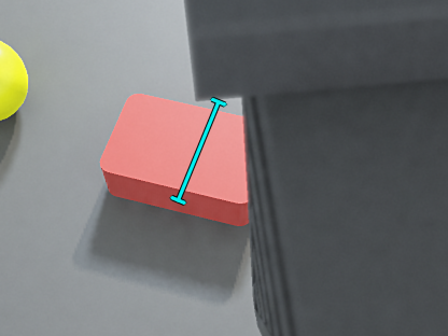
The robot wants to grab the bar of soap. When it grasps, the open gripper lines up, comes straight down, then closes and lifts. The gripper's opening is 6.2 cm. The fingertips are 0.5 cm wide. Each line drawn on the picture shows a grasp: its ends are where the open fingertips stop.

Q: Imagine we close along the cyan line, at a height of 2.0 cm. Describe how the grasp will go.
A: It's held firmly, and lifts cleanly.
